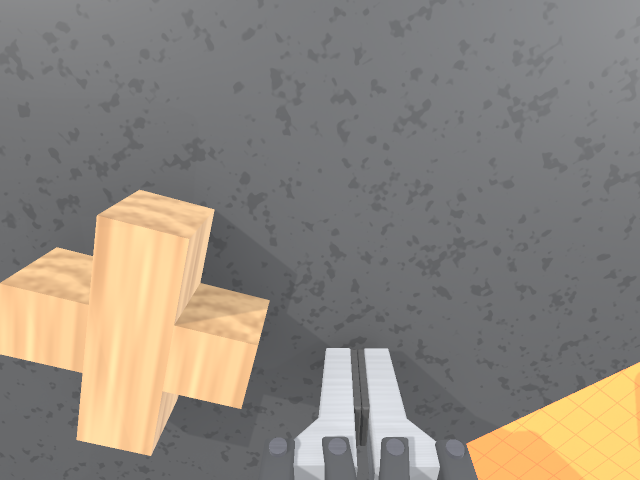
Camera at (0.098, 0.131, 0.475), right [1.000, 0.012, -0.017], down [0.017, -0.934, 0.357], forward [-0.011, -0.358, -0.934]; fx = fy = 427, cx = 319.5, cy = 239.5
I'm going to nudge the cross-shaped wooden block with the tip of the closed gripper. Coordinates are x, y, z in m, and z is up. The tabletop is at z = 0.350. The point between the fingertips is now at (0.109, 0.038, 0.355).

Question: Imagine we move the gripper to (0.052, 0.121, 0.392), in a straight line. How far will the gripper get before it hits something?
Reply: About 0.036 m
